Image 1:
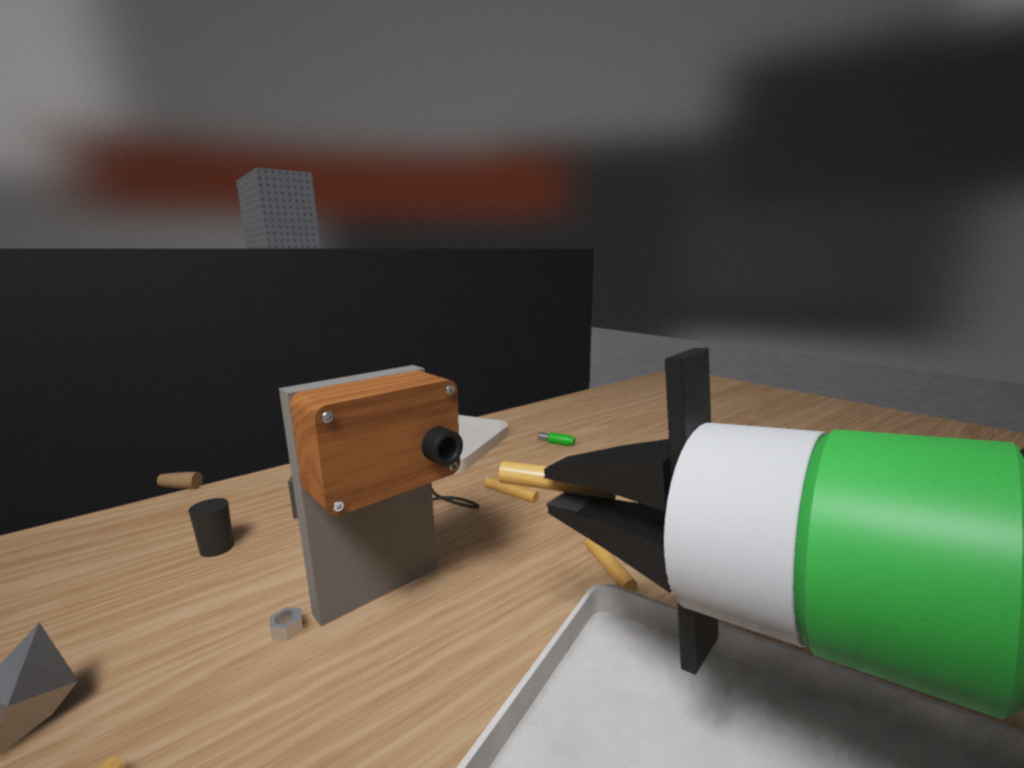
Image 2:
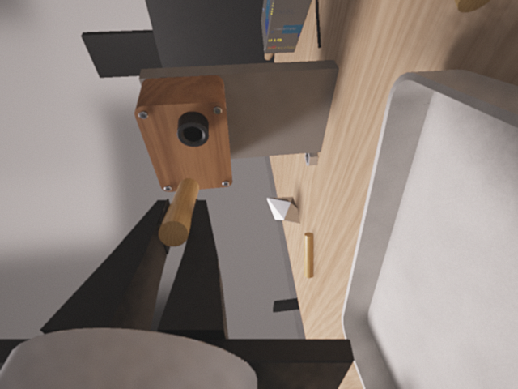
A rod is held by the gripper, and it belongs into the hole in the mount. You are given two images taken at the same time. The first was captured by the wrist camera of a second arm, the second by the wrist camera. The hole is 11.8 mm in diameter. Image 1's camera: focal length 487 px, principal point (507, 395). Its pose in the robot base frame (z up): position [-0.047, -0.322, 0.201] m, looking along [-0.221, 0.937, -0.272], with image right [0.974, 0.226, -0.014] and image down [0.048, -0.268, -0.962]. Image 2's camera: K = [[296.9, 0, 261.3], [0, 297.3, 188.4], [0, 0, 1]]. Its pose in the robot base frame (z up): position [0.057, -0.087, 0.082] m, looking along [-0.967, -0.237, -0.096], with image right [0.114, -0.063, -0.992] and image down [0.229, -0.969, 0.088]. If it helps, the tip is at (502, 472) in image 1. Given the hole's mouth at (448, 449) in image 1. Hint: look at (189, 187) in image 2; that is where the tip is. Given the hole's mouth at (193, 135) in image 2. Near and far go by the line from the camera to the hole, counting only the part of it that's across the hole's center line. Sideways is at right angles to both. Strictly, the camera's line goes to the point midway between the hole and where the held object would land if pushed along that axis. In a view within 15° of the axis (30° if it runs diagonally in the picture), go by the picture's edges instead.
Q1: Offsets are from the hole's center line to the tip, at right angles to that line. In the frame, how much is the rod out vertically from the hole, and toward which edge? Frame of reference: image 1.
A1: 1.0 mm, toward the top edge
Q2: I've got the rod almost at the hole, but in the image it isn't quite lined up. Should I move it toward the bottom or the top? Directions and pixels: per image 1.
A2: bottom
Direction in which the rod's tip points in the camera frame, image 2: [-0.12, -0.32, 0.94]
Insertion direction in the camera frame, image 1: [-0.66, -0.19, 0.72]
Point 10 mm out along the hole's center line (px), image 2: (192, 146)
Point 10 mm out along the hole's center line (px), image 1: (460, 454)
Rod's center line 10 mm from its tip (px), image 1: (523, 474)
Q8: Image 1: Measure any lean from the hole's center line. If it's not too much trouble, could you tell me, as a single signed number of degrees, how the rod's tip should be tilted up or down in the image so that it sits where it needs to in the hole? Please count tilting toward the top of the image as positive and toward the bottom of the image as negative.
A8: +16°
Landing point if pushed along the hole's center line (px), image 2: (191, 135)
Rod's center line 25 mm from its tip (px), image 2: (183, 205)
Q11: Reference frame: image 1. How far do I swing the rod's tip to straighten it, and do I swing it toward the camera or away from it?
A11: 25°, away from the camera
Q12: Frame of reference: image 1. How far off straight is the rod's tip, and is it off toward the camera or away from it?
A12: 25°, toward the camera
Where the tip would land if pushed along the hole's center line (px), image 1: (448, 446)
